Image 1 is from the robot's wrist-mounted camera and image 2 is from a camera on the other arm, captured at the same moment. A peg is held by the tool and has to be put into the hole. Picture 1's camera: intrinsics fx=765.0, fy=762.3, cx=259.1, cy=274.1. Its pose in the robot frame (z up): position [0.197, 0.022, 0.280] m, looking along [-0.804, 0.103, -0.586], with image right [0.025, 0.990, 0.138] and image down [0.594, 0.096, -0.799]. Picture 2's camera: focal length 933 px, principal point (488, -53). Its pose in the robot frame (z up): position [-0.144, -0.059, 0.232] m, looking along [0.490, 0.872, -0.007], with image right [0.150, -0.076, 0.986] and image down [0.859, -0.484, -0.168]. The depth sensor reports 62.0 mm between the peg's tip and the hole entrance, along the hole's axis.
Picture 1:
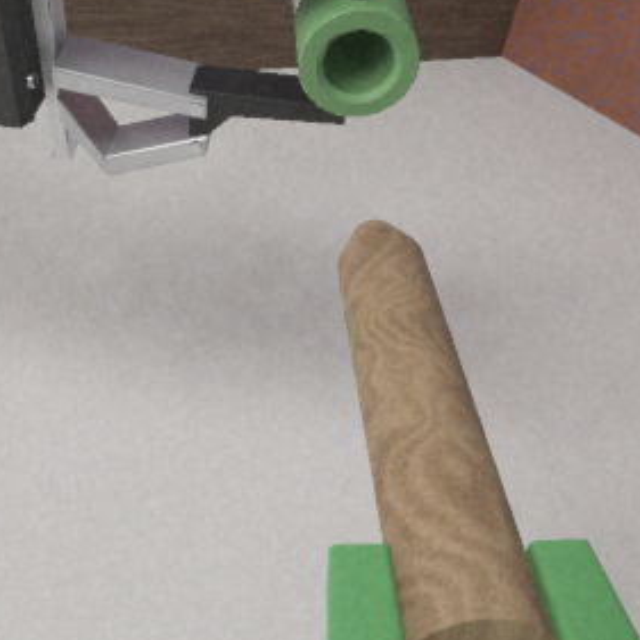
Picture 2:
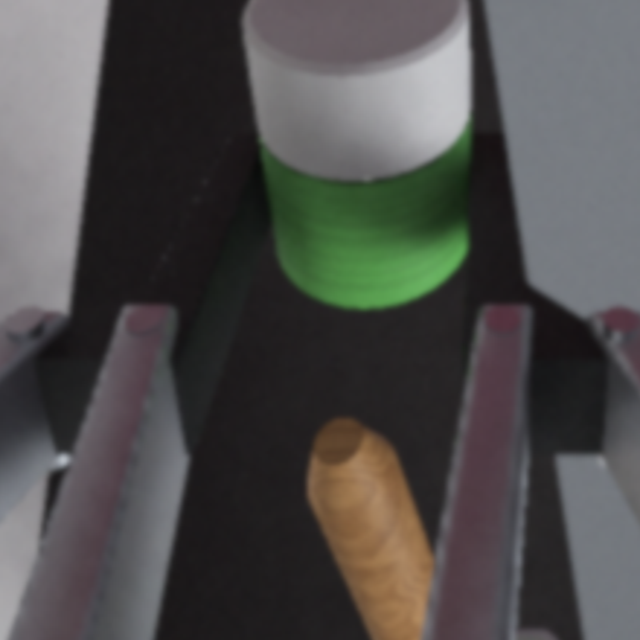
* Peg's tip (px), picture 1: (373, 238)
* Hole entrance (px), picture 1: (359, 66)
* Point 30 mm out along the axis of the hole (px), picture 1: (370, 124)
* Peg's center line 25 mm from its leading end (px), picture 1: (389, 299)
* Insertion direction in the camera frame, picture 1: [0.00, -0.71, 0.71]
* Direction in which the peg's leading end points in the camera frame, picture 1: [-0.01, -0.58, 0.82]
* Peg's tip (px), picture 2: (338, 441)
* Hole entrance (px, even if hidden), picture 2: (375, 230)
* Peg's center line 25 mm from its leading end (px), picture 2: (366, 508)
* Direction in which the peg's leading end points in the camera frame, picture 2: [-0.17, -0.86, -0.48]
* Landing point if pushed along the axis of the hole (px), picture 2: (312, 232)
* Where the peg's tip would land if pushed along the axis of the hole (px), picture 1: (351, 100)
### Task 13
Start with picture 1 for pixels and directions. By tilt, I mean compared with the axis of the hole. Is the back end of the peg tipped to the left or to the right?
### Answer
right
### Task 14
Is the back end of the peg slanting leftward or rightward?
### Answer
It slants rightward.
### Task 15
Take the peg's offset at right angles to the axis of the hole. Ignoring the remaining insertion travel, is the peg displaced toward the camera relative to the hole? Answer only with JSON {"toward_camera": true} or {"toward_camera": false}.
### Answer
{"toward_camera": false}
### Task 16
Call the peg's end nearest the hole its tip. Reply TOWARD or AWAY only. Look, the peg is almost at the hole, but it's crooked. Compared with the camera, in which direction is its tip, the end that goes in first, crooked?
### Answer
AWAY
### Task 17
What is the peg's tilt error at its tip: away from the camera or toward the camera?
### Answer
The tip is off by 10° away from the camera.
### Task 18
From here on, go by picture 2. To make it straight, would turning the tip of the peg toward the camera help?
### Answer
Yes
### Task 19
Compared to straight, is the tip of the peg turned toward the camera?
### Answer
No
